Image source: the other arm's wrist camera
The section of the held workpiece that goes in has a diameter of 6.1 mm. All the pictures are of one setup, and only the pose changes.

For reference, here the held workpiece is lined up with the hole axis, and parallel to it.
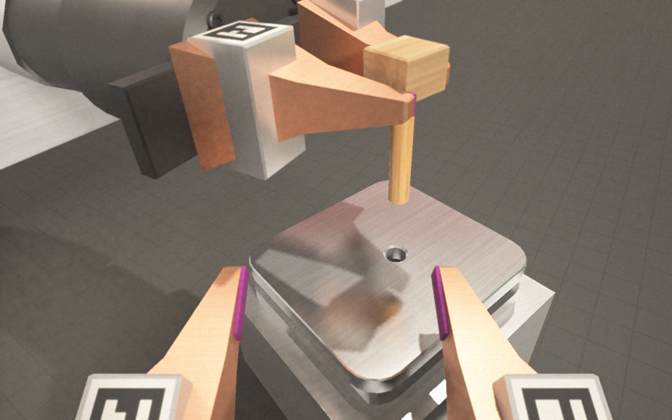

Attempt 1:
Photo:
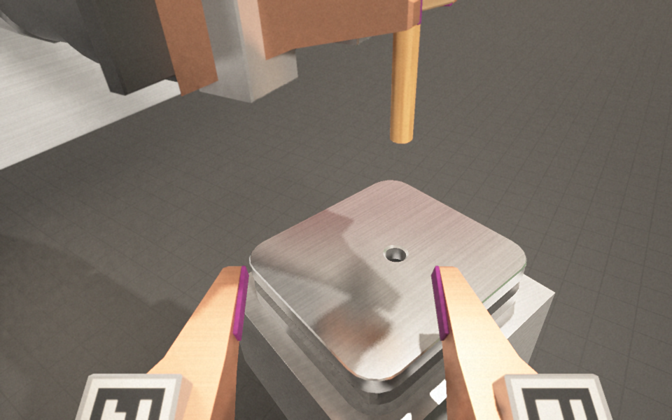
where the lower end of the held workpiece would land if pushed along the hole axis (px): [395, 253]
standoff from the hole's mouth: 41.7 mm

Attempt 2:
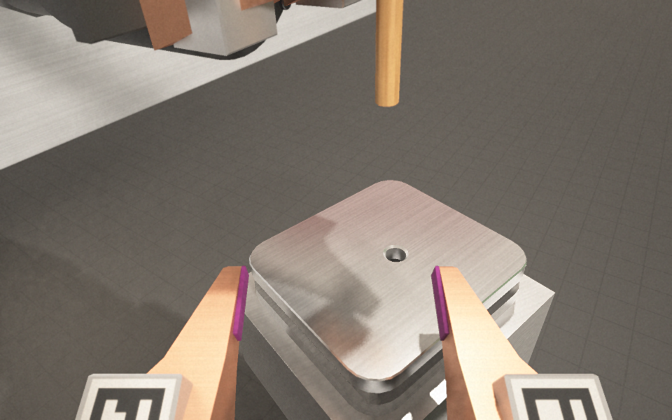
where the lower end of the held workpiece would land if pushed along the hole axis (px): [383, 250]
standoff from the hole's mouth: 51.4 mm

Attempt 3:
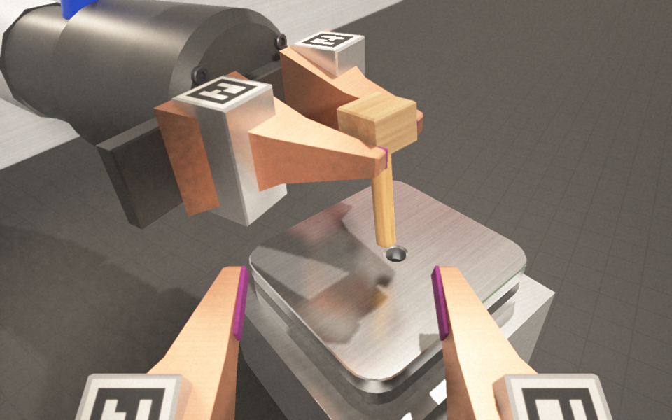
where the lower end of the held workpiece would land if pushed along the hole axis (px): [385, 262]
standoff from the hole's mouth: 8.7 mm

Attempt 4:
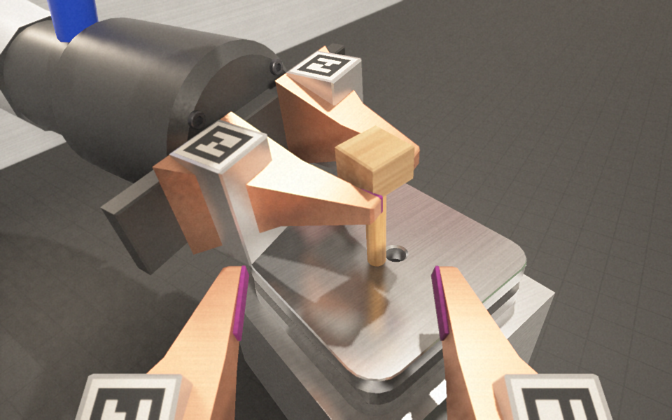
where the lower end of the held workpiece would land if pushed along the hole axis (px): [376, 260]
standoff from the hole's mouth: 0.5 mm

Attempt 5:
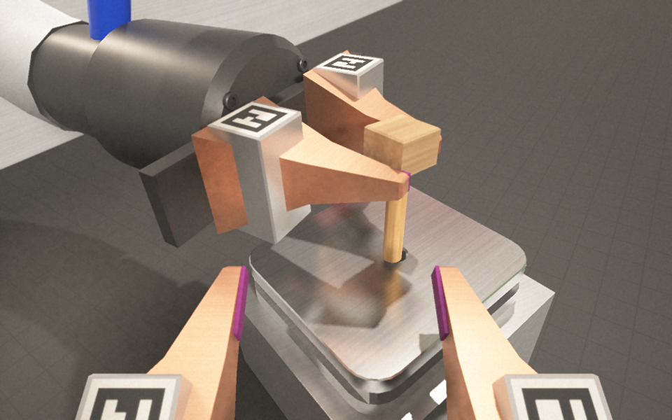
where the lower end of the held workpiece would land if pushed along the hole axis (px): [391, 260]
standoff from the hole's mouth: 1.2 mm

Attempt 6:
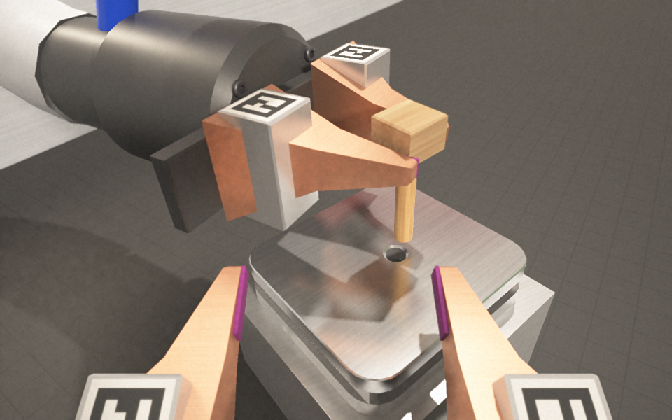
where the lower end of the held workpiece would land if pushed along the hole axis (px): [402, 245]
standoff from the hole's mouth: 3.6 mm

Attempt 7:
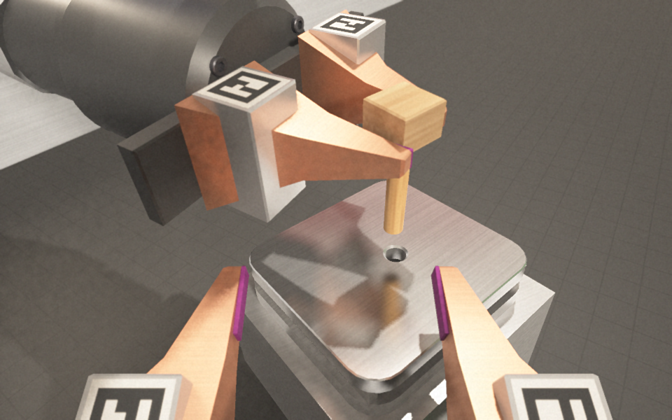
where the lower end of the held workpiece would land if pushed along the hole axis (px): [391, 254]
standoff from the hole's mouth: 10.9 mm
